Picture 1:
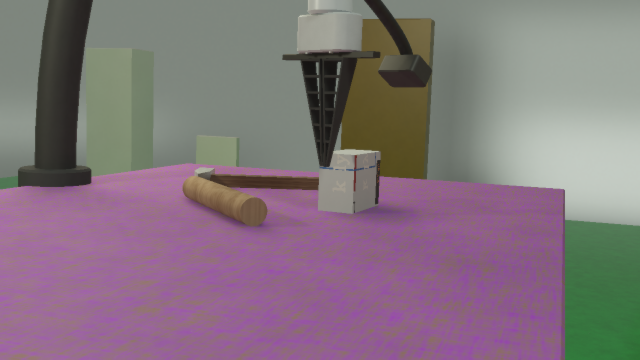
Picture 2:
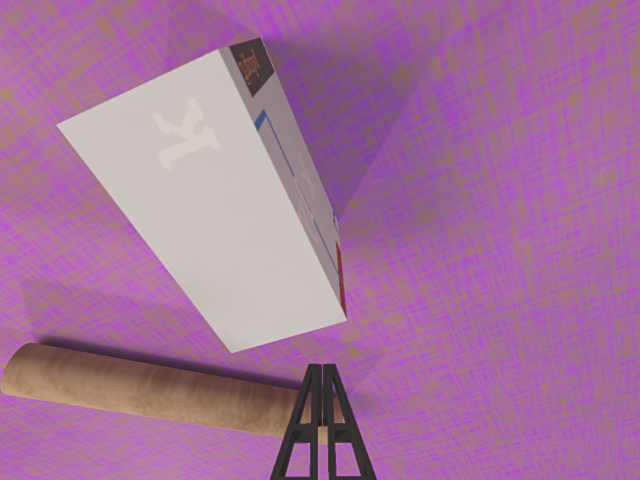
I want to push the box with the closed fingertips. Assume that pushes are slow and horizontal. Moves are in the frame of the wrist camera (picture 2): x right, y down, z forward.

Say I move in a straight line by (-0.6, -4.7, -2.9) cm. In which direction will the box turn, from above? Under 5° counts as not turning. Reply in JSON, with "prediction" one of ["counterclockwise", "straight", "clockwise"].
{"prediction": "counterclockwise"}

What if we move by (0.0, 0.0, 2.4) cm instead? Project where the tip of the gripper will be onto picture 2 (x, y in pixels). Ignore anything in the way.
(321, 348)

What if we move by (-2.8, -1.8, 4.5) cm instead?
(268, 301)
